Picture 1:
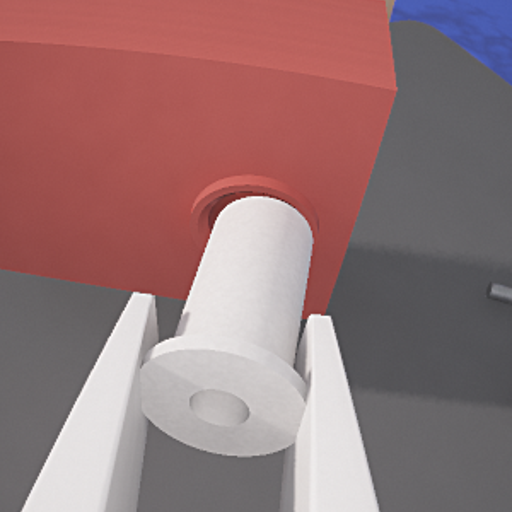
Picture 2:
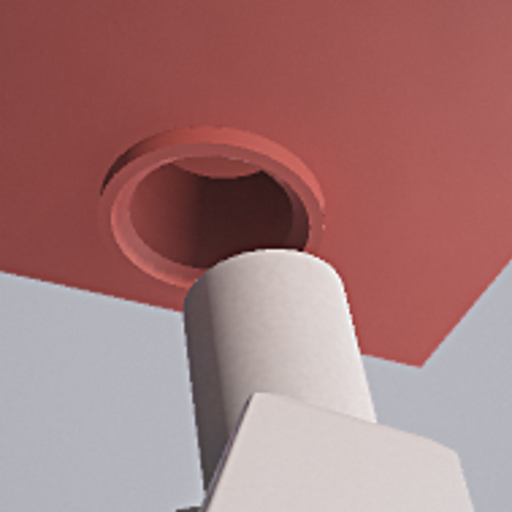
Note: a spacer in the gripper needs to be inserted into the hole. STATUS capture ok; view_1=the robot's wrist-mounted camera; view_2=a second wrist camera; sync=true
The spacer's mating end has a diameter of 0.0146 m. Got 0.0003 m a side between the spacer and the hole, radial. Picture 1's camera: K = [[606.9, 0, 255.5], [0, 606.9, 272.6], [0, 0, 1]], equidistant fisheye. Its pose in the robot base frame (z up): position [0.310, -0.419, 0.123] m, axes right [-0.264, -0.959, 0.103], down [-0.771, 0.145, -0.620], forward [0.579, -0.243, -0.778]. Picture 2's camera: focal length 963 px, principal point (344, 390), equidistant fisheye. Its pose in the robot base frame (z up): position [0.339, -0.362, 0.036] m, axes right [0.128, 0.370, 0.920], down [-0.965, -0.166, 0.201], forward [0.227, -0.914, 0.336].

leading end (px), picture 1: (263, 238)
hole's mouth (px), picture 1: (253, 232)
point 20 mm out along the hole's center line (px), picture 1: (236, 337)
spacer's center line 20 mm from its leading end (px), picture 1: (237, 338)
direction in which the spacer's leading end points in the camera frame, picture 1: [0.17, -0.65, 0.74]
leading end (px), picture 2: (263, 305)
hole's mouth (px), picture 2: (210, 227)
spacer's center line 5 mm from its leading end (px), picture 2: (271, 349)
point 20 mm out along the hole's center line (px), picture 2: (194, 414)
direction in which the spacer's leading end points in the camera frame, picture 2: [-0.19, -0.82, 0.55]
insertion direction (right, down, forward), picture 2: [-0.02, -0.83, 0.55]
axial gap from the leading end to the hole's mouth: 6.2 mm
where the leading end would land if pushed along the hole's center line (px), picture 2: (265, 253)
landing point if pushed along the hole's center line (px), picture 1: (267, 208)
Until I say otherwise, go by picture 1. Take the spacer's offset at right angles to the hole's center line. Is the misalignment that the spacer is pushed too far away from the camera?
No
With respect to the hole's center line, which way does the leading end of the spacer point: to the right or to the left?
right
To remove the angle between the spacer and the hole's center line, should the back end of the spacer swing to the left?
no
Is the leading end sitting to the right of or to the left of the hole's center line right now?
right
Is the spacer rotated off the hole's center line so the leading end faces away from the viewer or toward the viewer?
away
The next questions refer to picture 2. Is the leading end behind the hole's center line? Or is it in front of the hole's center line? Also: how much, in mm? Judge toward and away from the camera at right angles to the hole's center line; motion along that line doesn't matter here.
3.1 mm behind
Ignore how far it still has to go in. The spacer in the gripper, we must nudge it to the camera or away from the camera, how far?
To the camera, 3.1 mm.
